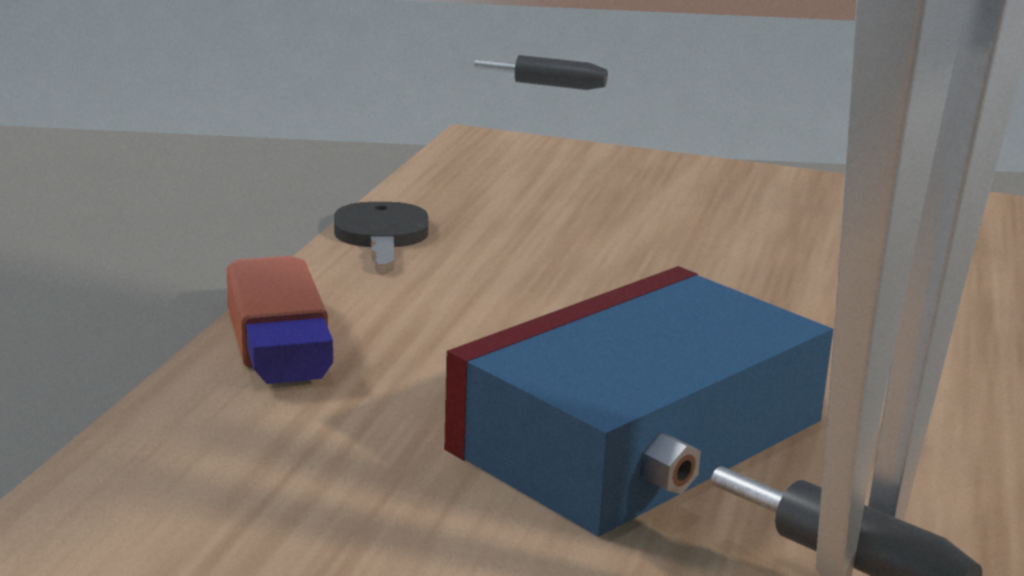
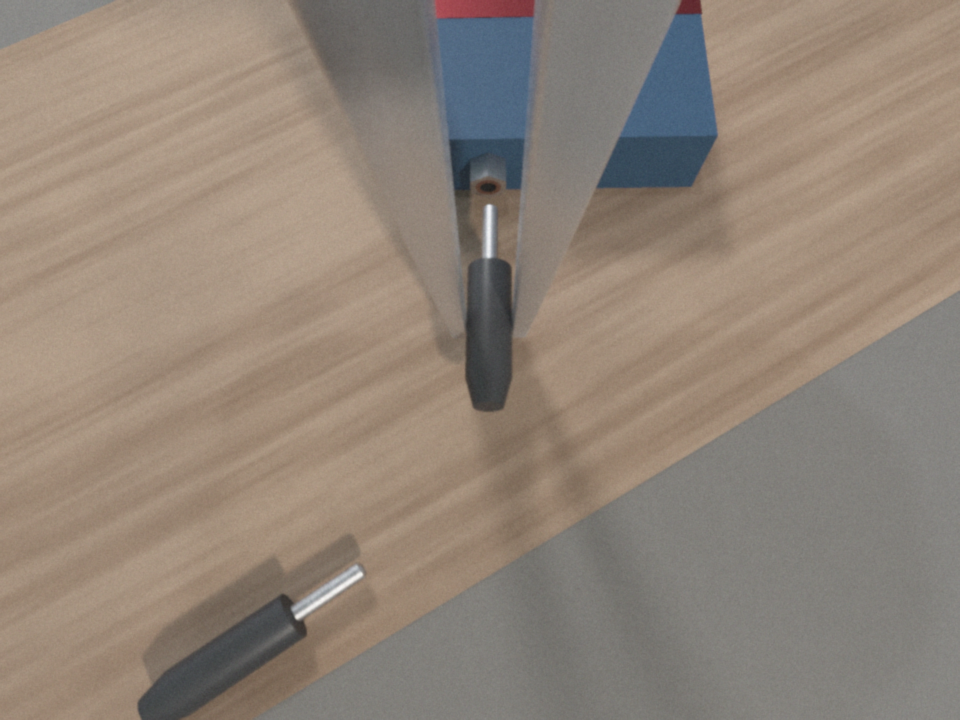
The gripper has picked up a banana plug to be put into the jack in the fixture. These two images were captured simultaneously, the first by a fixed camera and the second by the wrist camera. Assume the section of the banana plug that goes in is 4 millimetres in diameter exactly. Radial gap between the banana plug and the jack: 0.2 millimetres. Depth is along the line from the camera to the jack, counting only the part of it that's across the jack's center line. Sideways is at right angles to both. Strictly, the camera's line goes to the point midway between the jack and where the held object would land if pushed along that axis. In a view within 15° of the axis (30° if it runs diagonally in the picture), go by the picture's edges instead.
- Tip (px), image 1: (716, 475)
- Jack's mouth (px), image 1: (684, 470)
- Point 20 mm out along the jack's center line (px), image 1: (768, 513)
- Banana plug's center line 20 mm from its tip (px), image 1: (803, 512)
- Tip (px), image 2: (490, 207)
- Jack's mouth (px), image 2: (488, 187)
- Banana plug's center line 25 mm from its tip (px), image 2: (489, 294)
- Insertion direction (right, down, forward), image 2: [0.00, -0.95, 0.31]
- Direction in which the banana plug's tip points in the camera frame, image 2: [0.01, -0.92, 0.38]
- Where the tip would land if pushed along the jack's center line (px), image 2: (490, 183)
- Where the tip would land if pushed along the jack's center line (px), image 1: (686, 460)
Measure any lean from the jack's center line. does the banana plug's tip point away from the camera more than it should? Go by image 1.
yes
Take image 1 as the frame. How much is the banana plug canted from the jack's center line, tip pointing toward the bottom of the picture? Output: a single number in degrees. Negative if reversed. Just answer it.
3
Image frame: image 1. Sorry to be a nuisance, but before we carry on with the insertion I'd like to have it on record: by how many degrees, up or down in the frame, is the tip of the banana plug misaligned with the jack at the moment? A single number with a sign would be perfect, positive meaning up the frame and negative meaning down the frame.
-3°
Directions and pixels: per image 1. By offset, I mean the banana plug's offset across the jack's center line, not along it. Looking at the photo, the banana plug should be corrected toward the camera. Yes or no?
No
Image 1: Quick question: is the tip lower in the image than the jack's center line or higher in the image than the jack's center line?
Higher
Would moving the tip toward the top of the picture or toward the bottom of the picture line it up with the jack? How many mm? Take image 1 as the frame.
Down, 1.9 mm
